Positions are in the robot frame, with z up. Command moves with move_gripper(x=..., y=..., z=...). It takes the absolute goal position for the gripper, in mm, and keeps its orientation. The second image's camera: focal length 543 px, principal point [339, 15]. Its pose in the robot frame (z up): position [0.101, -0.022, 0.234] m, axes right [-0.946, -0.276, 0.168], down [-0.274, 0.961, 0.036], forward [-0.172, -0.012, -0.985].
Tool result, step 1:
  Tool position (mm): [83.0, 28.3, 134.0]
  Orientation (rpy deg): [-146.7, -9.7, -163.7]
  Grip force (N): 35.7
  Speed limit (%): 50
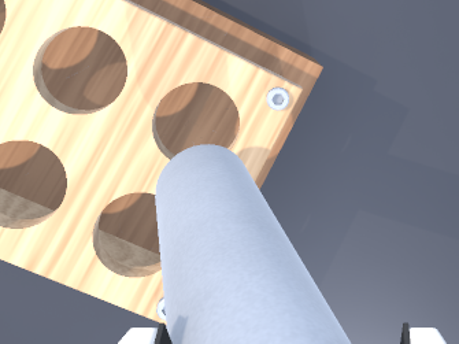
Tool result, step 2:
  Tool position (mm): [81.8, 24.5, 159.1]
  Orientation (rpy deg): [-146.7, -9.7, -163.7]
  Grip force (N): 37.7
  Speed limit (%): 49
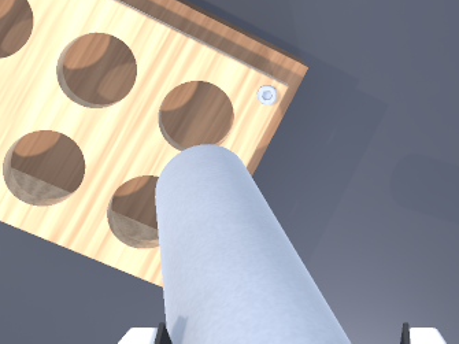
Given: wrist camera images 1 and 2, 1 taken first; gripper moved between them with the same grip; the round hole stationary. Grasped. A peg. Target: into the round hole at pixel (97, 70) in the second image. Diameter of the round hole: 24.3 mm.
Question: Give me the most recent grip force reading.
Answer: 37.7 N
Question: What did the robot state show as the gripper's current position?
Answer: [81.8, 24.5, 159.1]
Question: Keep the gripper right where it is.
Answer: move_gripper(x=81.8, y=24.5, z=159.1)
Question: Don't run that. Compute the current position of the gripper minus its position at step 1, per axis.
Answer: [-1.2, -3.8, 25.1]
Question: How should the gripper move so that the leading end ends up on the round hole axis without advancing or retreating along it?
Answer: move_gripper(x=123.5, y=9.0, z=159.1)
